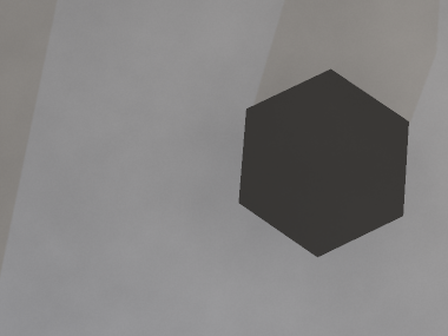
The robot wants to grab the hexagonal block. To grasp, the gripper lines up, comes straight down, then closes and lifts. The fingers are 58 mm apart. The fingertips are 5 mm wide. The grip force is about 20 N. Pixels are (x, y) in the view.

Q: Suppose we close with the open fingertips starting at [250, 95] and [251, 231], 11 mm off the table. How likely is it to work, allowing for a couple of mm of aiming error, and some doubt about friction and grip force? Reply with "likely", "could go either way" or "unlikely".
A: could go either way
